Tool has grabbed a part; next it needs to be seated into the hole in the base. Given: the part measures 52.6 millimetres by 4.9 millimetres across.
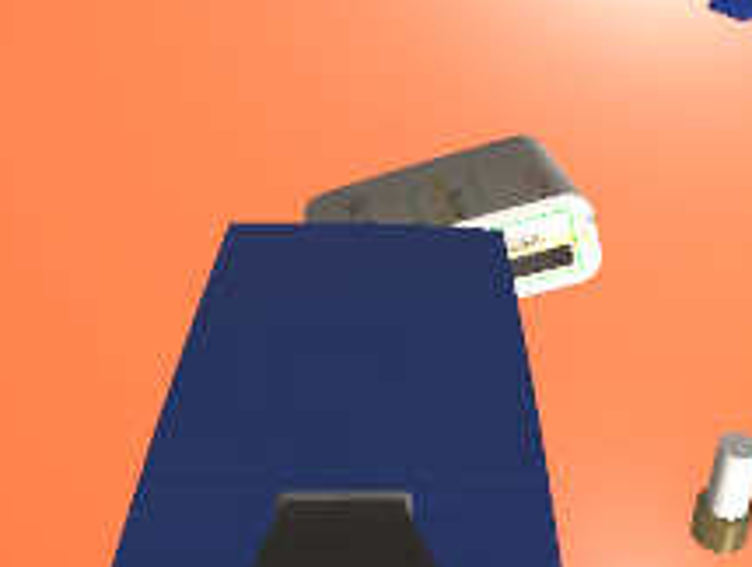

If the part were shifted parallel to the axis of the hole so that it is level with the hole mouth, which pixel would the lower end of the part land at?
(362, 210)

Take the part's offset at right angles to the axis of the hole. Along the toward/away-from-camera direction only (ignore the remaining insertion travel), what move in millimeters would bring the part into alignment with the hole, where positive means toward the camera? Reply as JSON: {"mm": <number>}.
{"mm": -22.3}

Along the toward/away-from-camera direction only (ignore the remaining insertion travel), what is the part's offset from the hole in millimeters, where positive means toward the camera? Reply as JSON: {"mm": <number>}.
{"mm": 22.3}

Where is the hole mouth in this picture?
(457, 284)

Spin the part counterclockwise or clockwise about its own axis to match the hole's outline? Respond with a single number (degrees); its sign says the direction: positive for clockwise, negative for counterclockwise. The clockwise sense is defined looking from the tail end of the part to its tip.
-18.9

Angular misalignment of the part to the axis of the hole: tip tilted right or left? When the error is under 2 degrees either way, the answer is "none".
right

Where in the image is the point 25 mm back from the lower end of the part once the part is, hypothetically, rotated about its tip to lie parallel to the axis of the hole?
(374, 291)

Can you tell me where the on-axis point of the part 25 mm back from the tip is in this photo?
(360, 300)

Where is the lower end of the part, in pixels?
(365, 233)

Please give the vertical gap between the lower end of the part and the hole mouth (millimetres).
12.1 mm

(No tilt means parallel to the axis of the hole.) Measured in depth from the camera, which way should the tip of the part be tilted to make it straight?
Away from the camera
